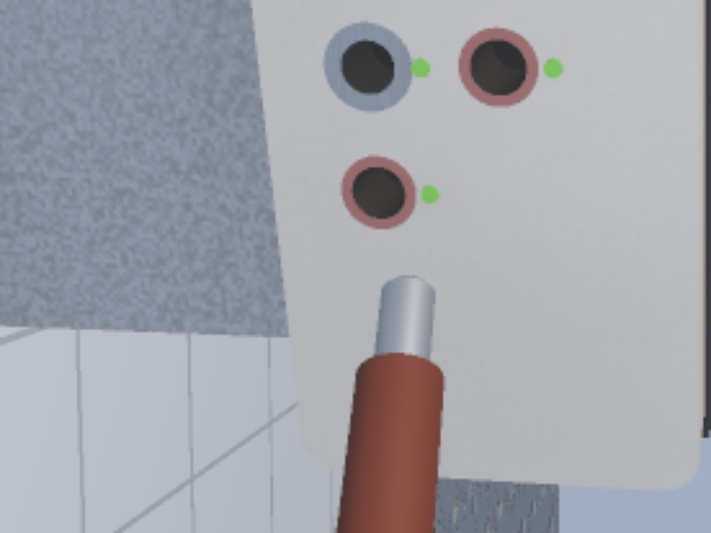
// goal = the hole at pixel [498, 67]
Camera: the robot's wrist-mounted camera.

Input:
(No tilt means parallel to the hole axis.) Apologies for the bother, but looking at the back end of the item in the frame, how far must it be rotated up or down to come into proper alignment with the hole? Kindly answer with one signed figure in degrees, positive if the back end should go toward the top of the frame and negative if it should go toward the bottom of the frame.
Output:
+29°
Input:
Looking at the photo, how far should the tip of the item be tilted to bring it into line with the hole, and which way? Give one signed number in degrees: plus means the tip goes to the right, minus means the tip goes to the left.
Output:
8°
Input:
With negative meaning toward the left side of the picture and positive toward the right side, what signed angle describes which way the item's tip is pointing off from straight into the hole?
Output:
-8°
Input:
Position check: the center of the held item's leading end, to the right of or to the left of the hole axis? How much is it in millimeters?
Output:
7 mm left
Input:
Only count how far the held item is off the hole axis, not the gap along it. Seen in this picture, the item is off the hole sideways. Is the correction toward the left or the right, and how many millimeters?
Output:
Toward the right, 7 mm
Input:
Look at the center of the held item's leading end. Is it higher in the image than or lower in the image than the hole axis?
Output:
lower
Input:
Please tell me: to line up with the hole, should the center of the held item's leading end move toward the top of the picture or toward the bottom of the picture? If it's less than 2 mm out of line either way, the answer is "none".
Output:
up
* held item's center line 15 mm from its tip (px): [396, 413]
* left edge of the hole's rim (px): [469, 66]
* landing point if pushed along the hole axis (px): [435, 246]
